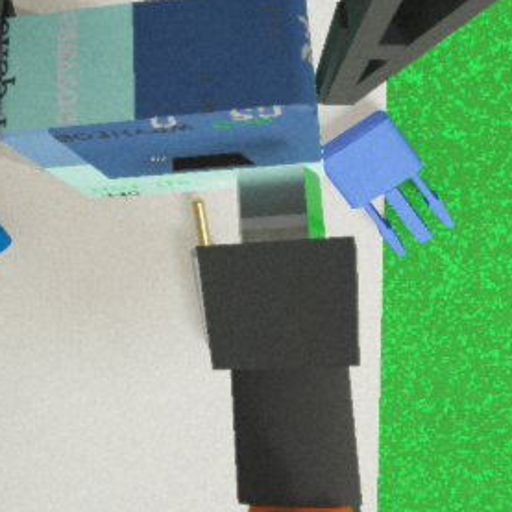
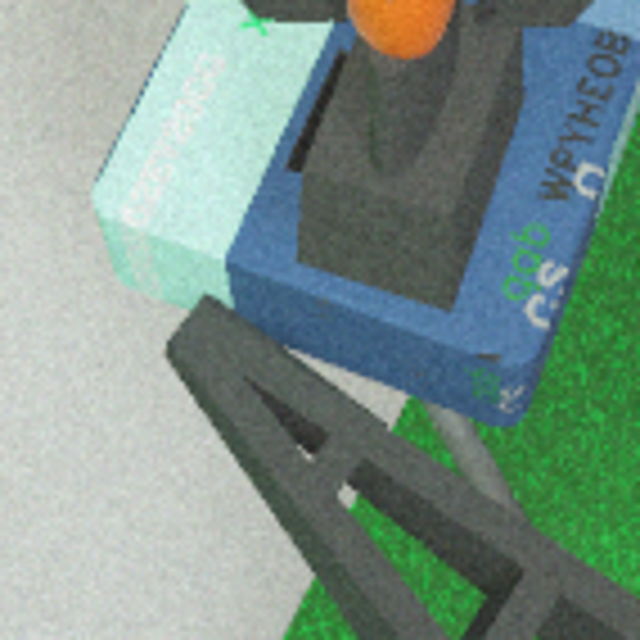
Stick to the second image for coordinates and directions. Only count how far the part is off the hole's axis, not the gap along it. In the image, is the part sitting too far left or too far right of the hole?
Right
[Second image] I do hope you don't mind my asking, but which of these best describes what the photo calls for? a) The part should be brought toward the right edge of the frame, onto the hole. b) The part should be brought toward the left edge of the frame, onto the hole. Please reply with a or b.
b
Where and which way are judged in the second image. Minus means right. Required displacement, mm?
5 mm
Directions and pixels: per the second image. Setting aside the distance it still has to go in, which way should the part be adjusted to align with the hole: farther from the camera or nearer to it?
Farther
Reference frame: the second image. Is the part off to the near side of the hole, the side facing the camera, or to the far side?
near
